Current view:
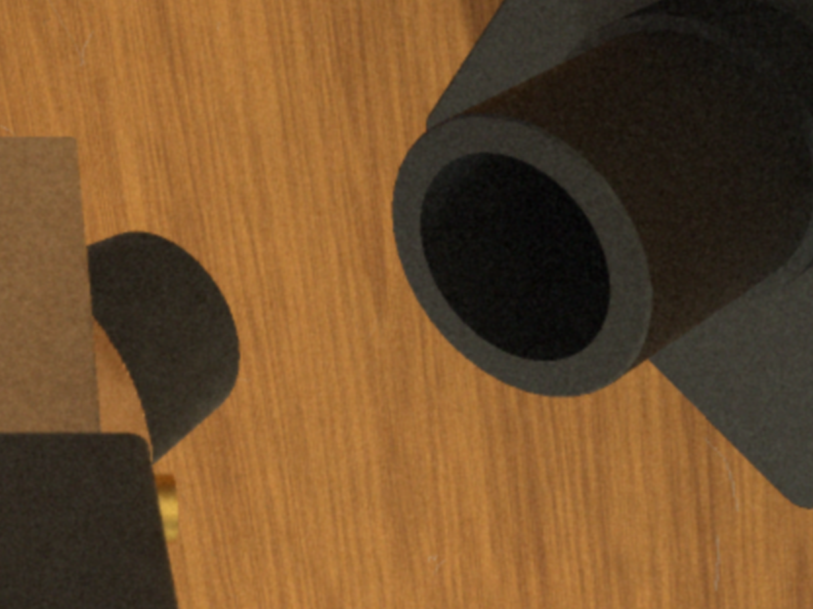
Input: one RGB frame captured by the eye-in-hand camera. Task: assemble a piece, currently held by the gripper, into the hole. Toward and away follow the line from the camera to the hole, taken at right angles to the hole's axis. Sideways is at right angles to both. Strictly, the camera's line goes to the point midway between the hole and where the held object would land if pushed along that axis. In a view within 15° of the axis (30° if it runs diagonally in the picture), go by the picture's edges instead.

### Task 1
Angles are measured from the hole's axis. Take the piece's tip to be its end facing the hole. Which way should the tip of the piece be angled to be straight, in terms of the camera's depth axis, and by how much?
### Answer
Toward the camera, 7.9°
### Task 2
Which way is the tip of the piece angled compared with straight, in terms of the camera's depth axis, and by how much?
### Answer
Away from the camera, 7.9°
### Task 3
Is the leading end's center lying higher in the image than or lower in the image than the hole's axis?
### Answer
higher
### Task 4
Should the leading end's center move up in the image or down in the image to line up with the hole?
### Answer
down
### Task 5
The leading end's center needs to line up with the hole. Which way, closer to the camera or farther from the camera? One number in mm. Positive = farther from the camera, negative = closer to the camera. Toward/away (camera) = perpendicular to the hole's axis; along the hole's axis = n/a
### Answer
-15.1
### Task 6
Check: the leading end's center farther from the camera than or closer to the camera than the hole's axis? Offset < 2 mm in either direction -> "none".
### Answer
farther
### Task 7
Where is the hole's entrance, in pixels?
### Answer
(510, 257)
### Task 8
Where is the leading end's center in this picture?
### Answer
(159, 324)
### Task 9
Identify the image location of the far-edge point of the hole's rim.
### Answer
(440, 292)
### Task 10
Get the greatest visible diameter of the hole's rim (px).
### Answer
230 px
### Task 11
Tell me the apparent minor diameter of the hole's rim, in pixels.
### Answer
163 px
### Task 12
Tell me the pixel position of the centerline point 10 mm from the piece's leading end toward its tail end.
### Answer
(102, 358)
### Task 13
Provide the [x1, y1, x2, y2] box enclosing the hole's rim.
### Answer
[420, 152, 610, 361]
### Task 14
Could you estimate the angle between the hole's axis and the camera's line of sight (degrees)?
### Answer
43.9°
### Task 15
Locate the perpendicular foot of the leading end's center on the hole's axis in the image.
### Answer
(286, 386)
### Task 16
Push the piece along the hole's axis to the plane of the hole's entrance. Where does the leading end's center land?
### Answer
(379, 211)
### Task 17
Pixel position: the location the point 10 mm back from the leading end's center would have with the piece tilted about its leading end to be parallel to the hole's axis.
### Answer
(93, 358)
